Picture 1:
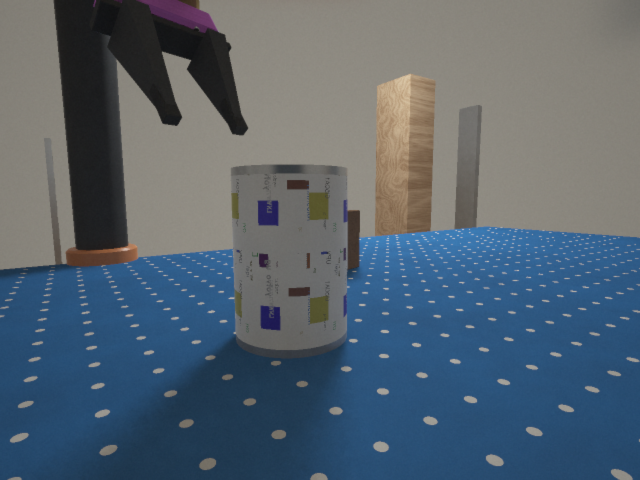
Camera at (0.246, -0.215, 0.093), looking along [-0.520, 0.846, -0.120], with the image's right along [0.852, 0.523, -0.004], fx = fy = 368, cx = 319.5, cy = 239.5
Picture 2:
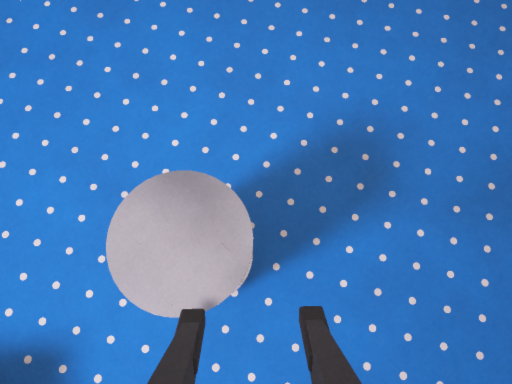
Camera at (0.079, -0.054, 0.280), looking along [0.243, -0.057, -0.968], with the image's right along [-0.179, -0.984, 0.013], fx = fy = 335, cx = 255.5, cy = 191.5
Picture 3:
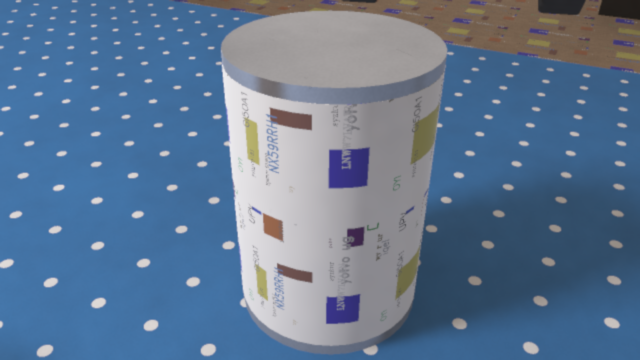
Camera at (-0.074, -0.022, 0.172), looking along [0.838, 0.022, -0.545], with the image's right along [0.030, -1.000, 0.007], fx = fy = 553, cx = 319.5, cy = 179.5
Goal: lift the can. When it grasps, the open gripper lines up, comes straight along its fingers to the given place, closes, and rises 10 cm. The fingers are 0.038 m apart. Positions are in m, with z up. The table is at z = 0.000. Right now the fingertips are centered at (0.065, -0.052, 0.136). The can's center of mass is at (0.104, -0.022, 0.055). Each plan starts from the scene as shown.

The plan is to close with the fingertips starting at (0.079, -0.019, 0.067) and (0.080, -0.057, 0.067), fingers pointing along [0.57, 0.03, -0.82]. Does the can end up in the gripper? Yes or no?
No

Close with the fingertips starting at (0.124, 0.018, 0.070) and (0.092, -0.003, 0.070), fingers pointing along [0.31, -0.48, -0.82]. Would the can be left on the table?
Yes.

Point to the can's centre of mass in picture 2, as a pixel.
(197, 249)

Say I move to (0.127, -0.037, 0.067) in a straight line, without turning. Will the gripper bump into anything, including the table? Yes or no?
Yes

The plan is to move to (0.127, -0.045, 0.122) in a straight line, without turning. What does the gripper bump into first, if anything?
Nothing

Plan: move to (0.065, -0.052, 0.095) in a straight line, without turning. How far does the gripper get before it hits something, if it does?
About 0.025 m

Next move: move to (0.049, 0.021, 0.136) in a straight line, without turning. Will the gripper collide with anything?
No
